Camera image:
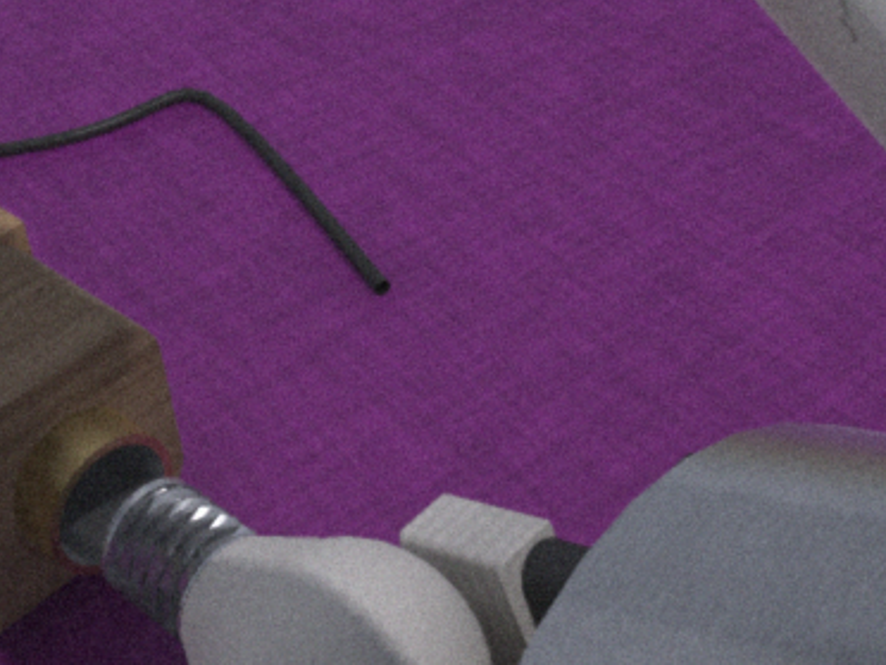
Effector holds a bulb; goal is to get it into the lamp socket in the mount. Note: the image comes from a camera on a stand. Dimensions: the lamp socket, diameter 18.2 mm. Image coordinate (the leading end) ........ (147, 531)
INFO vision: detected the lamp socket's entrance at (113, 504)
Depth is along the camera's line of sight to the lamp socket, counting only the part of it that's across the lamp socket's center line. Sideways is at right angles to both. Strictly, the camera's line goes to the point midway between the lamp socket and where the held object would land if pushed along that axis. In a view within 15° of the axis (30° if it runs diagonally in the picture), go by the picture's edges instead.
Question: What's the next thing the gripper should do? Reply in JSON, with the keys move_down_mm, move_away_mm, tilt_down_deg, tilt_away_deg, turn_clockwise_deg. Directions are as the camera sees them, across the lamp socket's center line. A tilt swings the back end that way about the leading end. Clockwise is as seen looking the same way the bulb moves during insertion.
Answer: {"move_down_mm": -0.1, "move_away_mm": -0.1, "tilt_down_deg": 0, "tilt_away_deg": 0, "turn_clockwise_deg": 0}
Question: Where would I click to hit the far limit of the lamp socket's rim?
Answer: (145, 529)
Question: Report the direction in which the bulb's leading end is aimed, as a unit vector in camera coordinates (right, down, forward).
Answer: [-0.67, -0.31, 0.67]
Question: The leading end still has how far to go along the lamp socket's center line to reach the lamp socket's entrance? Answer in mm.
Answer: 7.2 mm
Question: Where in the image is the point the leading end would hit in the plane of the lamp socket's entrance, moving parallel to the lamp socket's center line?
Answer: (113, 505)
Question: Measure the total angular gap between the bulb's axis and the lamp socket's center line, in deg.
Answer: 0
